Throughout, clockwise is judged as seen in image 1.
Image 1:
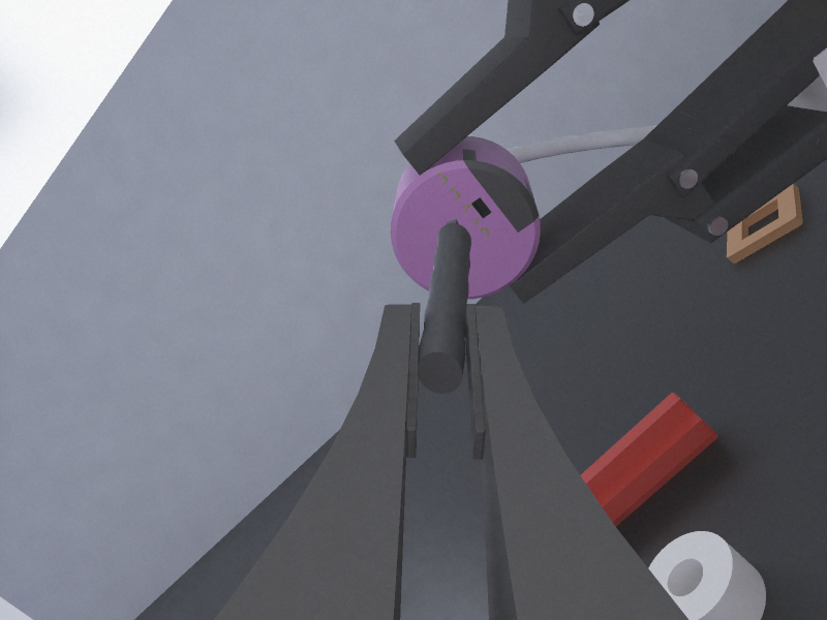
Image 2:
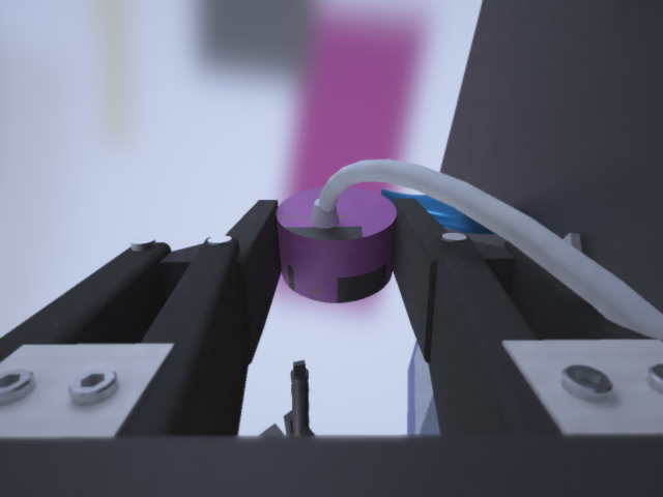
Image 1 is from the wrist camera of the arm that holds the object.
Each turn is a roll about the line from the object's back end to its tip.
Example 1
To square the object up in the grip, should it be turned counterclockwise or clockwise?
Clockwise

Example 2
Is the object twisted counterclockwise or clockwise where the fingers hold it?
Counterclockwise
